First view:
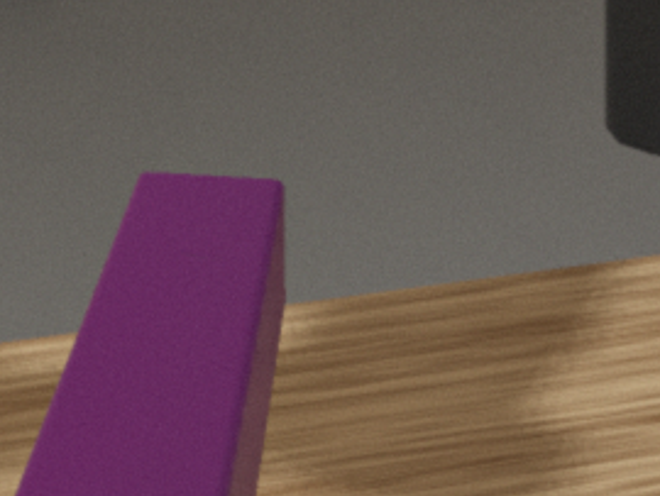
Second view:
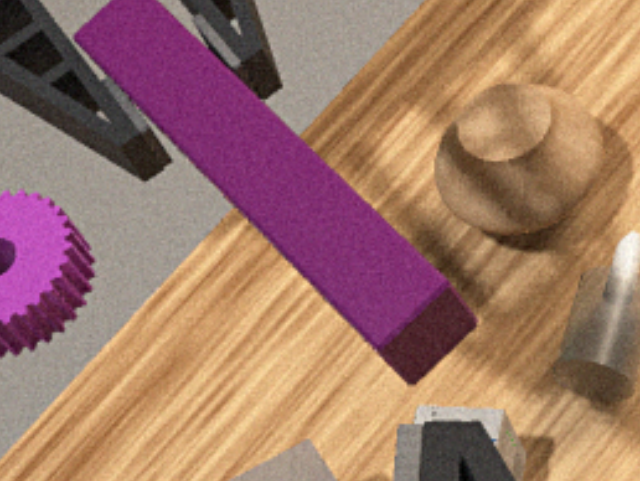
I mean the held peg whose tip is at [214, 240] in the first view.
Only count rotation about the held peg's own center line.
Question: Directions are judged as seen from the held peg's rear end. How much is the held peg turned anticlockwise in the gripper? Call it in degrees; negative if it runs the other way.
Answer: -6
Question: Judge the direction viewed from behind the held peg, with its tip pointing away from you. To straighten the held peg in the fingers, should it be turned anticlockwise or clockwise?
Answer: Anticlockwise
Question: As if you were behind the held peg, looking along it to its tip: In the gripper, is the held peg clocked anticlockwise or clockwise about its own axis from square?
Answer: Clockwise
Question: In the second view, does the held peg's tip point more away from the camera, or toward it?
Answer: Toward
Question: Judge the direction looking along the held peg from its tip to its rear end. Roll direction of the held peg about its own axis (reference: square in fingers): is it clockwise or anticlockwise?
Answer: Anticlockwise
